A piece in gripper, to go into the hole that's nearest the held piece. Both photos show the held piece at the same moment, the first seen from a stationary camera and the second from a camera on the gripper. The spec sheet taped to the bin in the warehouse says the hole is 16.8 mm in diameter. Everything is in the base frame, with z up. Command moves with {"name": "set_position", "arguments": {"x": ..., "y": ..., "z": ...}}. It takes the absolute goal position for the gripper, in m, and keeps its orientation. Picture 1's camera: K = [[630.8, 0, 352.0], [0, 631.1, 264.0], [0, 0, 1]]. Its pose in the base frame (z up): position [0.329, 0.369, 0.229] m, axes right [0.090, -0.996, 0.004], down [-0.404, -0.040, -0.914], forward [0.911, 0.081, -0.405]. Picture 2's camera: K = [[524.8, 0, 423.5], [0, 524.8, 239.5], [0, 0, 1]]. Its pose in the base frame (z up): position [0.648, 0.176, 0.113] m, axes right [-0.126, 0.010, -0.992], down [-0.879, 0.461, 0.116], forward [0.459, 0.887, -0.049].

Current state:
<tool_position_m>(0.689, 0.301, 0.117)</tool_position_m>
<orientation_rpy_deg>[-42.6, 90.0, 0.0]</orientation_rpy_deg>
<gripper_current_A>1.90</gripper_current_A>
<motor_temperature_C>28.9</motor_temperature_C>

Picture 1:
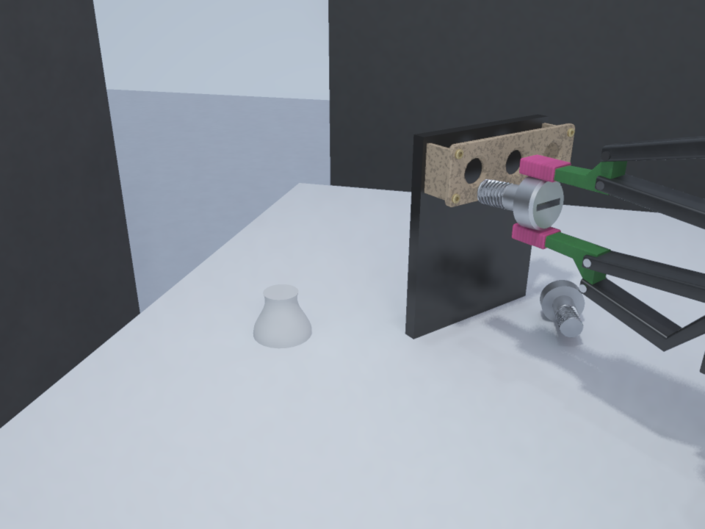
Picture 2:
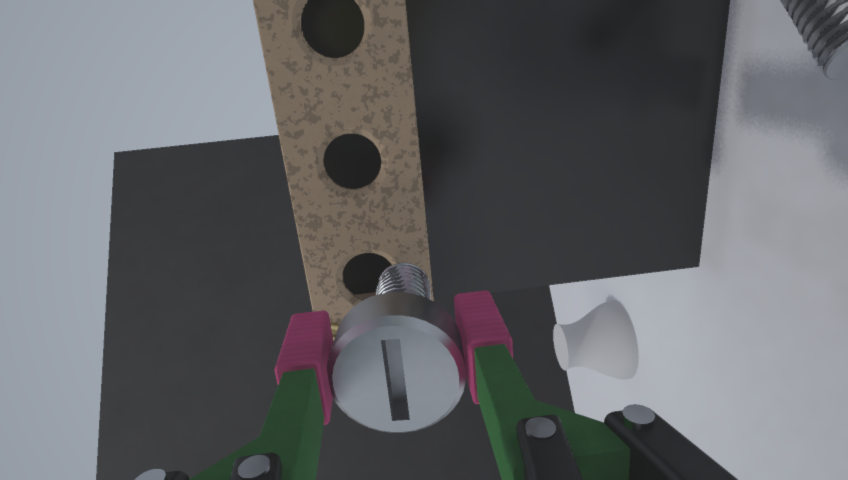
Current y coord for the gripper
0.301
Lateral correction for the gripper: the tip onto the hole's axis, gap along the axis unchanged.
{"name": "set_position", "arguments": {"x": 0.689, "y": 0.301, "z": 0.128}}
